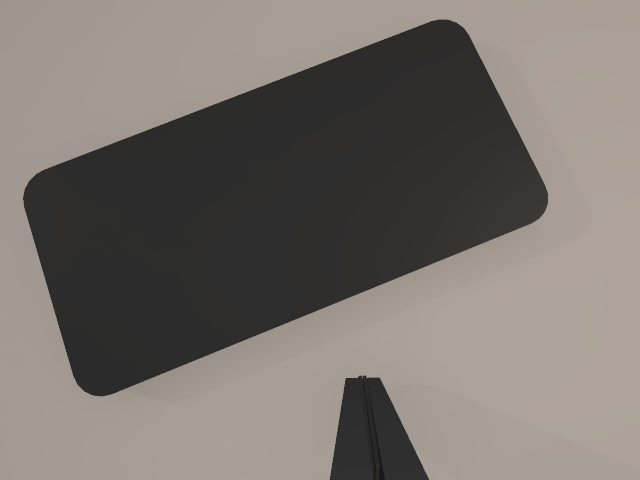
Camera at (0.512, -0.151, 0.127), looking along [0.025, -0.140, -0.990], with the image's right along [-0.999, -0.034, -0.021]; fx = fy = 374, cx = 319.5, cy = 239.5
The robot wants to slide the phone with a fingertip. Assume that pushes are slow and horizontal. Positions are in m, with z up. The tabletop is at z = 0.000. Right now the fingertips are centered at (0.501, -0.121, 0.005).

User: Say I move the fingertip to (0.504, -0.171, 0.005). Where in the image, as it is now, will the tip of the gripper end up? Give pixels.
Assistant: (353, 233)

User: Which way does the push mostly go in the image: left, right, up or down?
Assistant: up

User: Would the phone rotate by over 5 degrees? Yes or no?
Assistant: Yes
